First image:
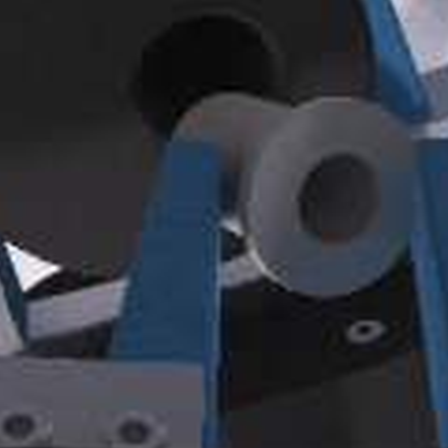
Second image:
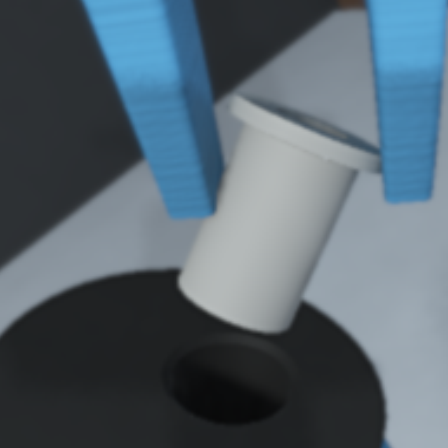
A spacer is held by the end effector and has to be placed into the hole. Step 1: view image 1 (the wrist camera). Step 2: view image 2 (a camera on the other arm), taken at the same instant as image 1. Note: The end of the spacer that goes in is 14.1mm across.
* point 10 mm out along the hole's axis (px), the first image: [224, 121]
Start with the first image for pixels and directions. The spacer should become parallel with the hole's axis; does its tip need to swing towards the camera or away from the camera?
towards
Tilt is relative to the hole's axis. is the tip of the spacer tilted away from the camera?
yes
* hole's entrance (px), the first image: [208, 79]
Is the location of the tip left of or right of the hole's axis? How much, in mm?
left, 0.9 mm
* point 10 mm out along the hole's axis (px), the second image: [237, 316]
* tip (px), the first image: [227, 156]
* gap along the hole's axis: 13.9 mm
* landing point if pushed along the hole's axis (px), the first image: [205, 95]
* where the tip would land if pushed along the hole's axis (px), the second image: [226, 387]
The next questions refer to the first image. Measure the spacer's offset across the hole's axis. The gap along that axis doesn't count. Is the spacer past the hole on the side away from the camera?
Yes
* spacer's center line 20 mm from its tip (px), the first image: [324, 193]
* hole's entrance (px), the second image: [231, 376]
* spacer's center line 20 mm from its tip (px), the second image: [302, 145]
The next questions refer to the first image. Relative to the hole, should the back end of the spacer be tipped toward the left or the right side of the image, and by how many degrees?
Toward the left side, 21 degrees
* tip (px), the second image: [234, 301]
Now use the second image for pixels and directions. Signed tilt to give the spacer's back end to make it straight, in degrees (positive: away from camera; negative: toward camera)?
-17°
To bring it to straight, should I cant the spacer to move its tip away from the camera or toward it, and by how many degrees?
Tip away from the camera, 17°
